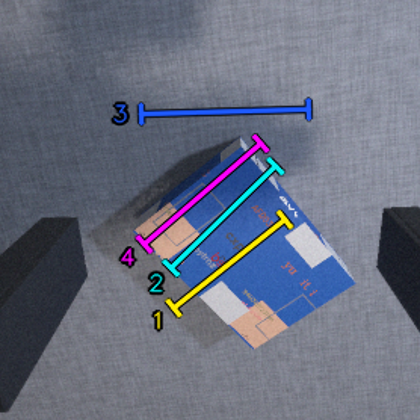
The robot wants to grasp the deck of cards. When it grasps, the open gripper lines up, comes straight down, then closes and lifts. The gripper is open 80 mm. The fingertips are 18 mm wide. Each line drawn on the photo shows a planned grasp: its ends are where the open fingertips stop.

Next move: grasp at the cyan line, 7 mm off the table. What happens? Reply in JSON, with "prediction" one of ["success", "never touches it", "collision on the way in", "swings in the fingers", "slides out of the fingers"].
{"prediction": "success"}
